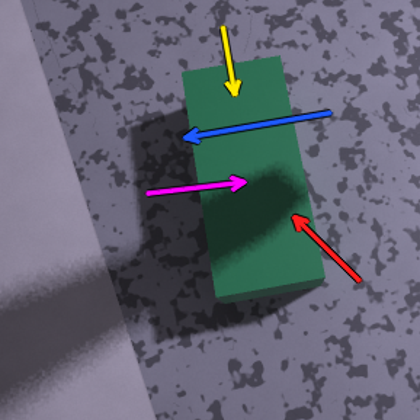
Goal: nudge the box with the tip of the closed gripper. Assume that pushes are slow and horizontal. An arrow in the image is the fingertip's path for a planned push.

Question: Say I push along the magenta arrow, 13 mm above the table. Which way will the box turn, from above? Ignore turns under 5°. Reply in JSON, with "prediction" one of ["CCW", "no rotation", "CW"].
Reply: {"prediction": "no rotation"}

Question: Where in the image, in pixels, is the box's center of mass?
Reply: [252, 181]

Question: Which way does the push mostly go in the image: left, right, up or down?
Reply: right

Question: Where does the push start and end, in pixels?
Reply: From [148, 193] to [243, 182]
